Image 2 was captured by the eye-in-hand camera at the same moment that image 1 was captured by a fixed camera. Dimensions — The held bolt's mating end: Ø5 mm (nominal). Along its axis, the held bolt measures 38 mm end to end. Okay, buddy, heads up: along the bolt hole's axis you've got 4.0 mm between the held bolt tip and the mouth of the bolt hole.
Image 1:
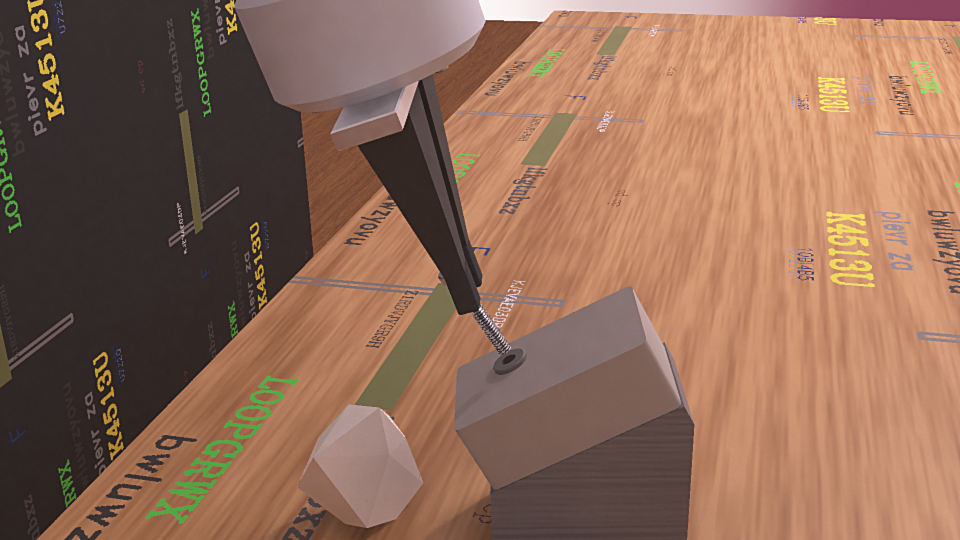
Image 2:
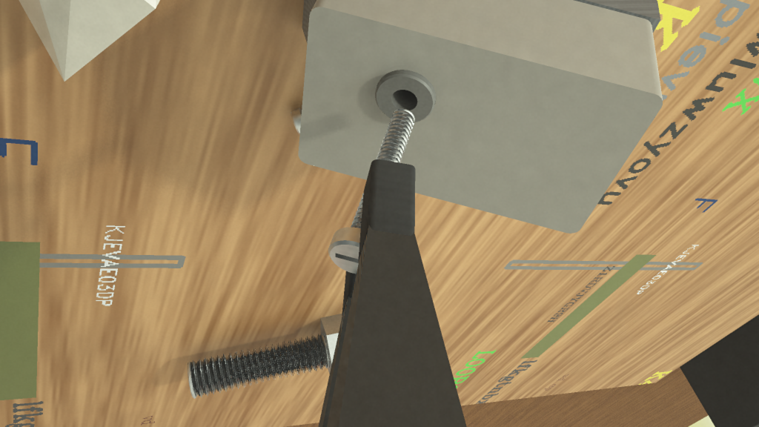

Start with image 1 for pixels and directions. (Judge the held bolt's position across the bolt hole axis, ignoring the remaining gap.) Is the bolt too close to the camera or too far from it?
Too close
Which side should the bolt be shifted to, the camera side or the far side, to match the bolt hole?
The far side, 1.2 mm.
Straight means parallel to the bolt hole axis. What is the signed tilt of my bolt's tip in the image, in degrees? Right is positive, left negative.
3°
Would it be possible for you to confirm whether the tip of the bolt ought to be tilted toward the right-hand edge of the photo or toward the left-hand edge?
It ought to be tilted toward the left-hand edge.
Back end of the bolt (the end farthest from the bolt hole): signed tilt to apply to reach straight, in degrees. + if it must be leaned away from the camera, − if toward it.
2°
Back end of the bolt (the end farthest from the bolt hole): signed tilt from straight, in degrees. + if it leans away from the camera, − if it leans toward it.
-2°
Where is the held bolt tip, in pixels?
(505, 350)
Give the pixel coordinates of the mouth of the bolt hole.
(508, 359)
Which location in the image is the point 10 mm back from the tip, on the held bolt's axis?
(490, 329)
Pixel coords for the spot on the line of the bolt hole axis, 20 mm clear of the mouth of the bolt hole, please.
(481, 315)
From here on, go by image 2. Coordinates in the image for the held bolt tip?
(404, 116)
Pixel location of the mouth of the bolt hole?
(404, 100)
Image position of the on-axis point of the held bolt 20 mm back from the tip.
(379, 185)
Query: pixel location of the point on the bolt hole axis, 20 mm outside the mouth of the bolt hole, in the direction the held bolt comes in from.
(385, 164)
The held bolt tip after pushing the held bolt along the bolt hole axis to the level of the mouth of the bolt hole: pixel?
(407, 105)
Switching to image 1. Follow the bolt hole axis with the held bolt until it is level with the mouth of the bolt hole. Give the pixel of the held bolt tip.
(510, 359)
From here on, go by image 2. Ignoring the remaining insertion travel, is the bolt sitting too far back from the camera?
Yes.
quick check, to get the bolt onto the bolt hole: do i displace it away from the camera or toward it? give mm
toward the camera, 1.0 mm
